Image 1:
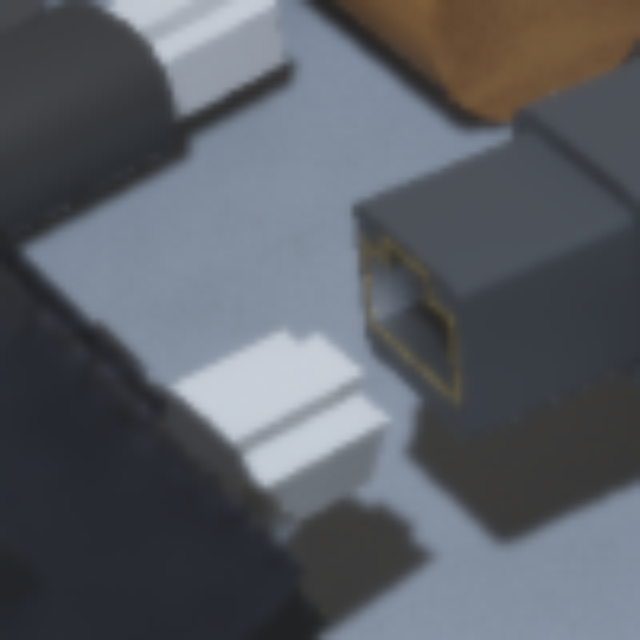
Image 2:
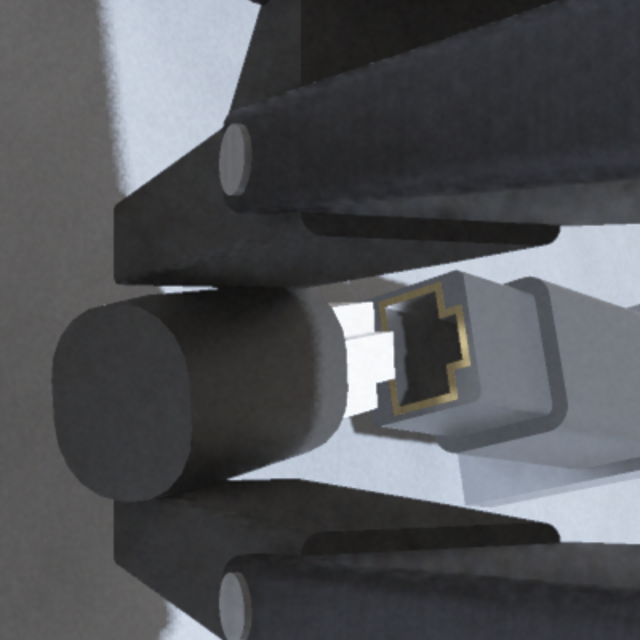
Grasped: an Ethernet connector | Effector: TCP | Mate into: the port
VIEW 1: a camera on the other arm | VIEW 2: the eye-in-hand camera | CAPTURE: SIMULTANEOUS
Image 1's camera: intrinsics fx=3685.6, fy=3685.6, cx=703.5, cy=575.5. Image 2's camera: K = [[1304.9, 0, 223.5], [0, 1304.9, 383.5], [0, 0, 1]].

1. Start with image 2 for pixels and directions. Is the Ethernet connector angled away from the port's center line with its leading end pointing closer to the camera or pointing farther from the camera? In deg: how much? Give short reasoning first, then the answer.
Leading end at (348, 354)
30 mm back along its center line: (206, 385)
If it were straight, that would be at (156, 314)
The difference has a component of 53.4 px closer to the camera
At about 7.68 px/mm, that's 53.4 / 7.68 = 7.0 mm
Its tail end leans asin(7.0 / 30) = 13° that way, so its leading end points farther from the camera
Final answer: Farther, 13°

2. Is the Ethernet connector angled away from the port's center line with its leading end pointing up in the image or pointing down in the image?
Up

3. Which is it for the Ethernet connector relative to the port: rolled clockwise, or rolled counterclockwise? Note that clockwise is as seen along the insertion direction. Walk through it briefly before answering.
Across its leading end, its midline runs from (346, 302) to (350, 406)
Matched to the port, that would run from (335, 304) to (362, 405)
So it's rolled about 14° clockwise
Final answer: Clockwise

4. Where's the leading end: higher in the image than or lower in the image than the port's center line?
Lower
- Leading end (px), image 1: (329, 404)
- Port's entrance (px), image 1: (411, 321)
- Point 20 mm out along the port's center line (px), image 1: (184, 419)
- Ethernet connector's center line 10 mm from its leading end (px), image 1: (235, 454)
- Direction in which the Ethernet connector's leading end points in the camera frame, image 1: [0.63, -0.41, 0.66]
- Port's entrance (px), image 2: (417, 349)
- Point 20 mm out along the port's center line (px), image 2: (307, 324)
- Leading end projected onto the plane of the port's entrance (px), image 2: (391, 363)
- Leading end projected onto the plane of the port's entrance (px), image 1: (420, 365)
